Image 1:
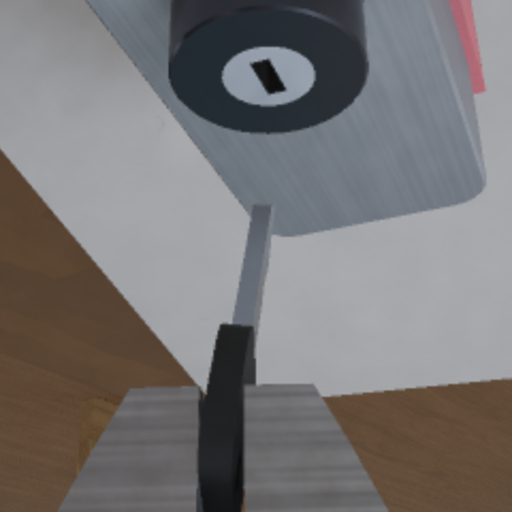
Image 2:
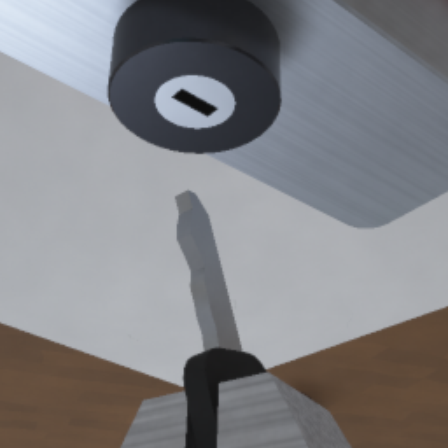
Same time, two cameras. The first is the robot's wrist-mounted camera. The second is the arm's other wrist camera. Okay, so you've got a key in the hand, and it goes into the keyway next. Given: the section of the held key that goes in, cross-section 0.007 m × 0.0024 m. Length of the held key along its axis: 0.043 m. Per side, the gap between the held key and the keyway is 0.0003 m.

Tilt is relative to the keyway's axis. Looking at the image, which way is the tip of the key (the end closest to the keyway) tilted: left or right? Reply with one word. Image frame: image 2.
left

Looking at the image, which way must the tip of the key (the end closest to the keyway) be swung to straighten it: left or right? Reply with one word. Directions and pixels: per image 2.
right

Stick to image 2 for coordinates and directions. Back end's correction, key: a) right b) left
b

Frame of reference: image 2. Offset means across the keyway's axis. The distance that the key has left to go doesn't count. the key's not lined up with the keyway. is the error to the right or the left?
to the left

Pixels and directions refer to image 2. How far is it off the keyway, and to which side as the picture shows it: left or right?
1 mm to the left

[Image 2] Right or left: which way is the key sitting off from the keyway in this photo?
left

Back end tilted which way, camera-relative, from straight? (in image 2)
Away from the camera.

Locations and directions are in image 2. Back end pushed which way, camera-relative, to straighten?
Toward the camera.

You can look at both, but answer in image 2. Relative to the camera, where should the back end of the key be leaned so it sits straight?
Toward the camera

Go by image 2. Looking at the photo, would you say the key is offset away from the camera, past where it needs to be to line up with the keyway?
No

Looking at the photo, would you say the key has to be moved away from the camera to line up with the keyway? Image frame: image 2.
Yes

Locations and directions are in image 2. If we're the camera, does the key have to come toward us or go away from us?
away from us

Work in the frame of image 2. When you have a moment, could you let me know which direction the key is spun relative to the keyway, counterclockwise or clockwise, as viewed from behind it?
Clockwise
